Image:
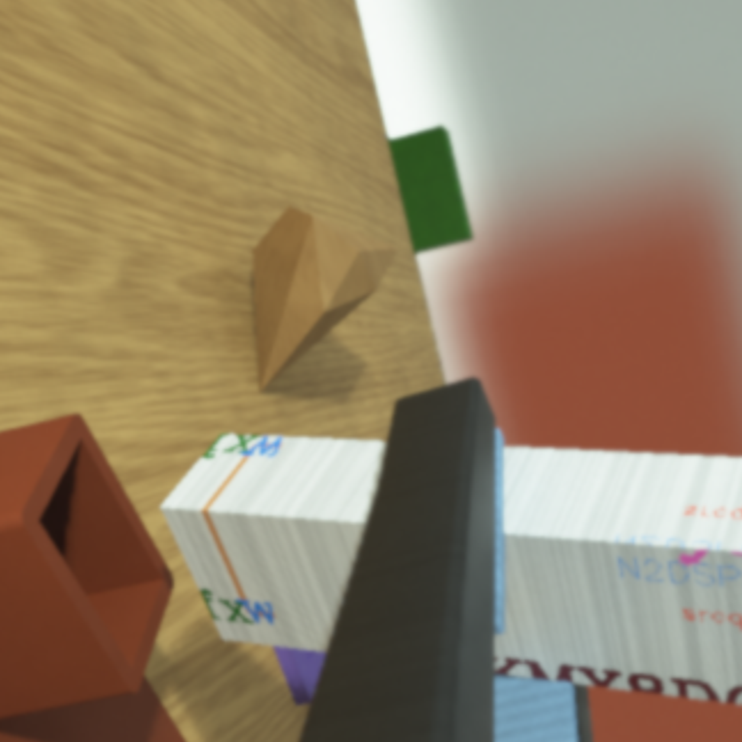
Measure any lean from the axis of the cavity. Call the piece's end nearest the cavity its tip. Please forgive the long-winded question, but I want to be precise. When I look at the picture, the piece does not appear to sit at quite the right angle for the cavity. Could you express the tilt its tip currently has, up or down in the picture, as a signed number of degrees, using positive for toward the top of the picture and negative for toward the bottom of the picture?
+14°
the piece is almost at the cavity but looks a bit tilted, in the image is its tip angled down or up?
its tip is angled up.
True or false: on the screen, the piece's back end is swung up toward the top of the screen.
False
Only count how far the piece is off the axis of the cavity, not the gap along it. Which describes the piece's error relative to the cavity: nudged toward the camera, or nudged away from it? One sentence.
It's nudged away from the camera.
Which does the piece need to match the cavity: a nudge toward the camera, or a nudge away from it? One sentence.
It needs a nudge toward the camera.
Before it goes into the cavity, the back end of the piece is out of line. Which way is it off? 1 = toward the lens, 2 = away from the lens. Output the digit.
1
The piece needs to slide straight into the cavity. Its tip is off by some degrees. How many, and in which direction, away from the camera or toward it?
14 degrees, away from the camera.
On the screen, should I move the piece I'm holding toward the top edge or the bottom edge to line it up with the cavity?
top
